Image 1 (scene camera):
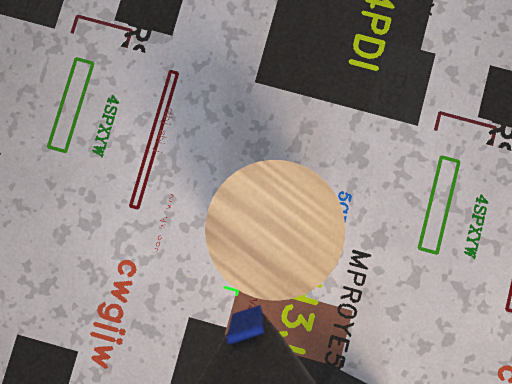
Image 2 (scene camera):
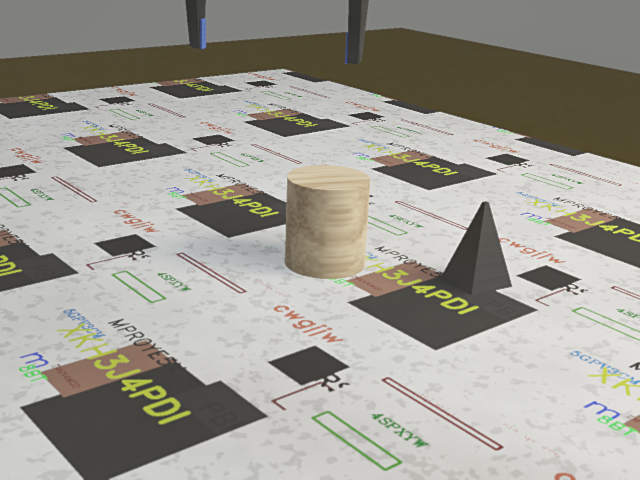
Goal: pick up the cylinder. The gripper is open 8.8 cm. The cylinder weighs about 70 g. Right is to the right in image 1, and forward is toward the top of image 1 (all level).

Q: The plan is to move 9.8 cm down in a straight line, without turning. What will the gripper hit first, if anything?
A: The cylinder
